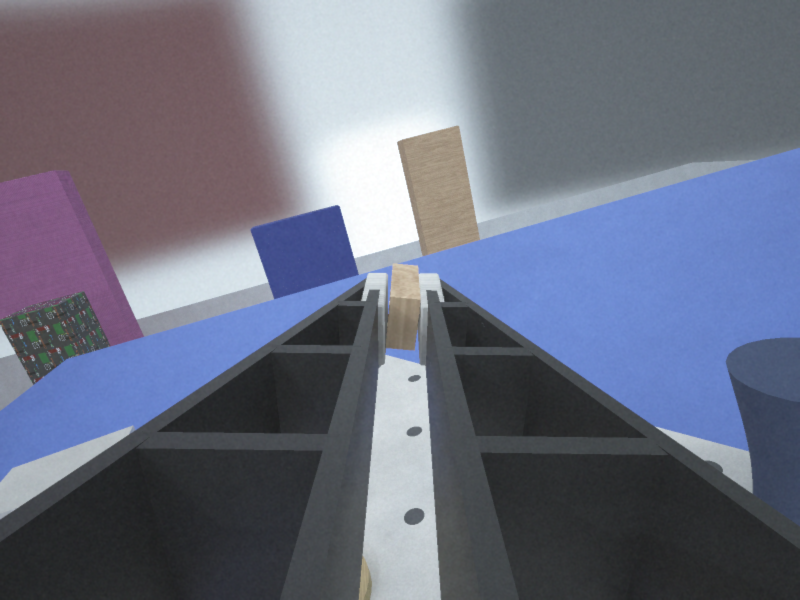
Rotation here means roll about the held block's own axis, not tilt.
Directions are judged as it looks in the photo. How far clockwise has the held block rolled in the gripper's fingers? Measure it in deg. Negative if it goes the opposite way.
5.0
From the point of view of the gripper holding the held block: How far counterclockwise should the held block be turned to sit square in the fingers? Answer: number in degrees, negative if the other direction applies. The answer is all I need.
5.0
